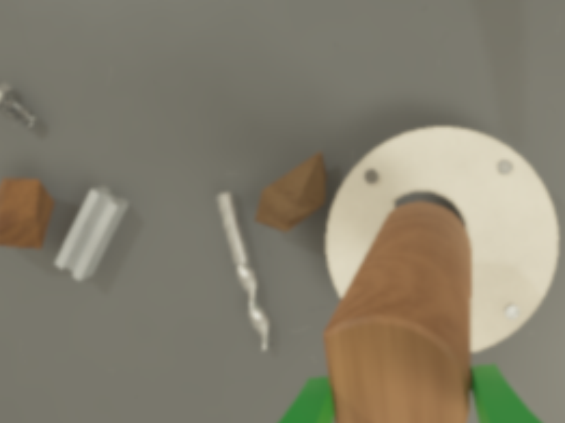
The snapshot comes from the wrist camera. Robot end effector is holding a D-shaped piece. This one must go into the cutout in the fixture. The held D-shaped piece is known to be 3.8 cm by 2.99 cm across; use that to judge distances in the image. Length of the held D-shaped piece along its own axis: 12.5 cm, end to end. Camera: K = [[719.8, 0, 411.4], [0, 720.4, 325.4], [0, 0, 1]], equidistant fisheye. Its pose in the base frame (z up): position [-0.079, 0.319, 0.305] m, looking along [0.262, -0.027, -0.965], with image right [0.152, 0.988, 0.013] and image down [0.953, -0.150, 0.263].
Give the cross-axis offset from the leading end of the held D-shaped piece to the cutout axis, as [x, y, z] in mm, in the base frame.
[-0.3, 1.7, 0.0]
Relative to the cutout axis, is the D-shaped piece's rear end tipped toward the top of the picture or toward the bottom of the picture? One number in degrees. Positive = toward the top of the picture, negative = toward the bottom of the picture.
-5
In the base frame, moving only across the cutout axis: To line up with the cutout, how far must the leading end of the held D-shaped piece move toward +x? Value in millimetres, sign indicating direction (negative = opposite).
-0.3
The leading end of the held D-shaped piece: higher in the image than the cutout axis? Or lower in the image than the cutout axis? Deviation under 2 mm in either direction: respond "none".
none
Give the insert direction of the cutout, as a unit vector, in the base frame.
[0.00, 0.00, -1.00]
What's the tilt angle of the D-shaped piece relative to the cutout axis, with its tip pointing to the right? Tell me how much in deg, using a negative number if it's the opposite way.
5
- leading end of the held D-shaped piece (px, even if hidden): [421, 251]
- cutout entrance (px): [422, 235]
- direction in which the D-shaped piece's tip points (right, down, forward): [0.08, -0.35, 0.93]
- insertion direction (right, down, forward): [-0.01, -0.26, 0.96]
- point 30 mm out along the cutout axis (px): [424, 246]
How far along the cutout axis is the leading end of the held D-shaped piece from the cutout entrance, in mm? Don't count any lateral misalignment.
Hard to tell when looking along the axis: roughly 35 to 67 mm. A look from the side would settle it.
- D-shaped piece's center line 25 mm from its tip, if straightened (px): [423, 263]
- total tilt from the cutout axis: 8°
